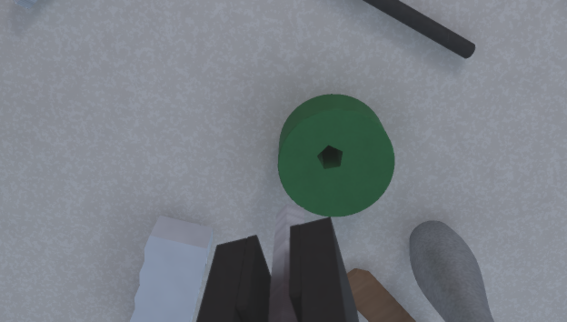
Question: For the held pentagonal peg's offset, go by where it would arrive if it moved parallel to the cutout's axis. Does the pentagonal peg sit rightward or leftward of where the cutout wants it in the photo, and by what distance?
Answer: Leftward, 11.5 mm
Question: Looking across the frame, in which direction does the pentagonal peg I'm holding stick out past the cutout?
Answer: To the left.
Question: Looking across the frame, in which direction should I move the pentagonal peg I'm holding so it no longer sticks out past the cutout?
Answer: To the right.
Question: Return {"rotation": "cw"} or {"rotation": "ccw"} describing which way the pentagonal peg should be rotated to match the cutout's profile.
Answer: {"rotation": "cw"}
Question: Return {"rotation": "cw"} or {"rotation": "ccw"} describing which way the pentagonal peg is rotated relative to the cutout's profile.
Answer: {"rotation": "ccw"}
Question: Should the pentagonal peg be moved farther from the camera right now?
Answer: No
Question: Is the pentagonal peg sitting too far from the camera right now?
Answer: Yes
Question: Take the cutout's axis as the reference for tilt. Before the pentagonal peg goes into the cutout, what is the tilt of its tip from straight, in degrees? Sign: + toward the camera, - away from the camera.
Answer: +2°
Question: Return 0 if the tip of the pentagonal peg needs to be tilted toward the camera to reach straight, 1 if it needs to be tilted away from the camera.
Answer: 1
